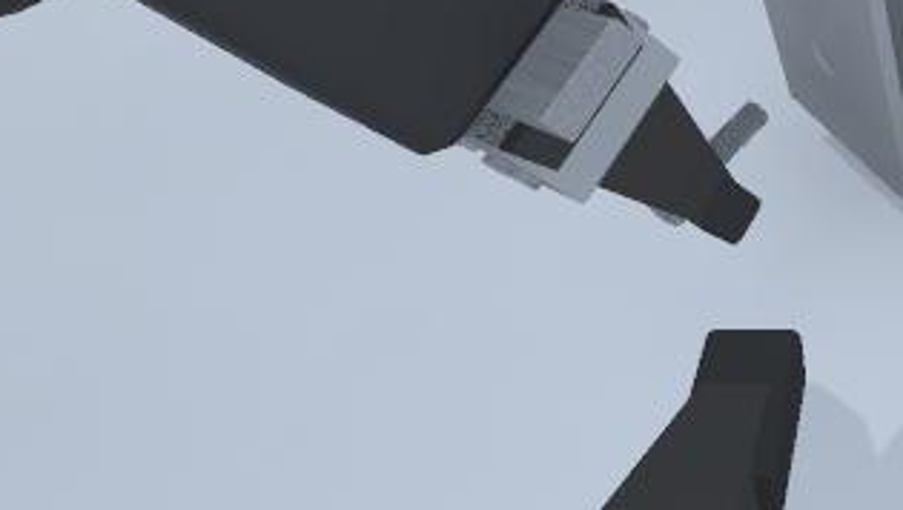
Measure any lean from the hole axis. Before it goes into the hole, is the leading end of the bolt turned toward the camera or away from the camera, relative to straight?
away
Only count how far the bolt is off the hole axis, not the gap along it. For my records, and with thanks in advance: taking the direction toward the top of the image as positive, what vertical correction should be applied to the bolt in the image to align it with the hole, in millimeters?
+2 mm
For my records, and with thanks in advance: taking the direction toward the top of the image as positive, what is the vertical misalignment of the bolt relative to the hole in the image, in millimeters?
-2 mm
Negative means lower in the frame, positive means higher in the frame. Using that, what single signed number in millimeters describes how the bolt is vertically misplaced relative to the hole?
-2 mm
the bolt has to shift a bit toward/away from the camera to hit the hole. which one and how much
away, 5 mm
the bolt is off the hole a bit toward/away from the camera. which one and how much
toward, 5 mm
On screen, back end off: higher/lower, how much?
Lower, 13°
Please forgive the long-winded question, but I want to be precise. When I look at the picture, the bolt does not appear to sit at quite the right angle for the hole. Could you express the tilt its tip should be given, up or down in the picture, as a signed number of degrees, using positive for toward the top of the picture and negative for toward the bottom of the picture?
-13°
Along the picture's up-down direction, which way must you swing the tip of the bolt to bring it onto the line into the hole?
Downward
